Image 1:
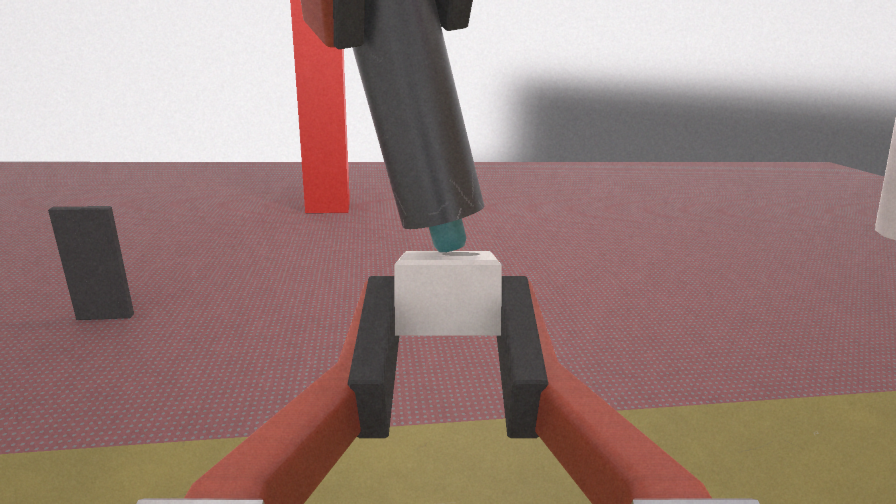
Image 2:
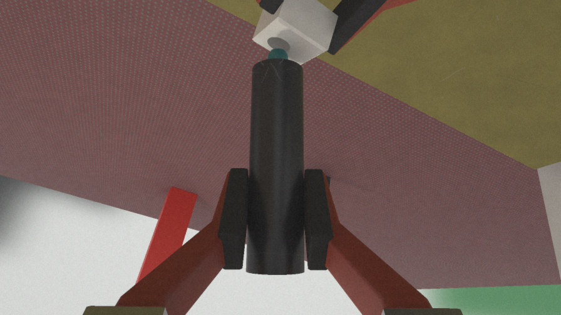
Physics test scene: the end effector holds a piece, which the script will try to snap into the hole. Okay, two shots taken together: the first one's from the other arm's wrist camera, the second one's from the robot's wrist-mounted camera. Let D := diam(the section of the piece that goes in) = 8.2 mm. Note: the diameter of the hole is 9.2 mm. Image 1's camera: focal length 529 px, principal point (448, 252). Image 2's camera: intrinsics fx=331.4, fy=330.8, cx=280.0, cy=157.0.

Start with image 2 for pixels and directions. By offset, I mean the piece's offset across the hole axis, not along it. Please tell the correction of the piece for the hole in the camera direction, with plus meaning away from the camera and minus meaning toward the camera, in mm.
-4.1 mm
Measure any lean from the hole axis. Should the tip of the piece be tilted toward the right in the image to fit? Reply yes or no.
yes
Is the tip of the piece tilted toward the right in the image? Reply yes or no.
no
